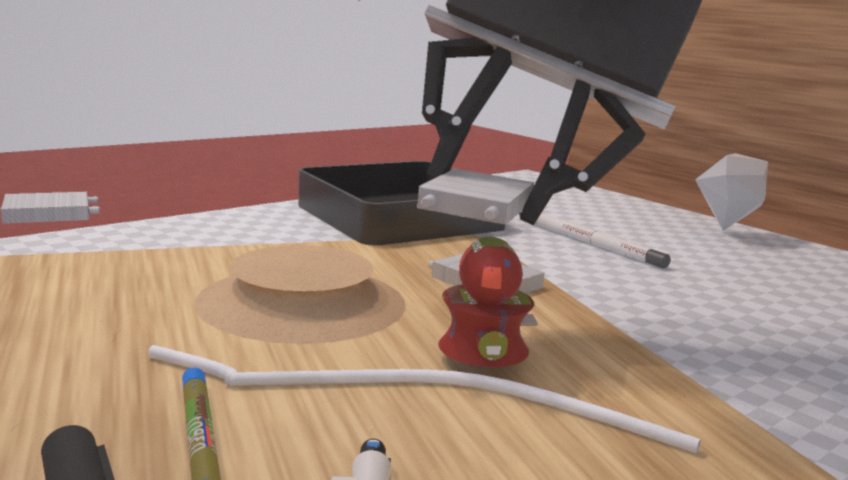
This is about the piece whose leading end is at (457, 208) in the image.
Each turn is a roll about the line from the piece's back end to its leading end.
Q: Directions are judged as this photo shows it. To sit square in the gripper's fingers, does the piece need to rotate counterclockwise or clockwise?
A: Clockwise
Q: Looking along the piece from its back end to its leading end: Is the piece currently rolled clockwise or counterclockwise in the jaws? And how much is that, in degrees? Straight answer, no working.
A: Clockwise, 15°
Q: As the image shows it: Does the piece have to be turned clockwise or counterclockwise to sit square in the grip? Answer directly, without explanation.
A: Clockwise
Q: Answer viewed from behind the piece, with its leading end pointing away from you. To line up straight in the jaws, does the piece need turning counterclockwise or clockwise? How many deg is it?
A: Counterclockwise, 15°
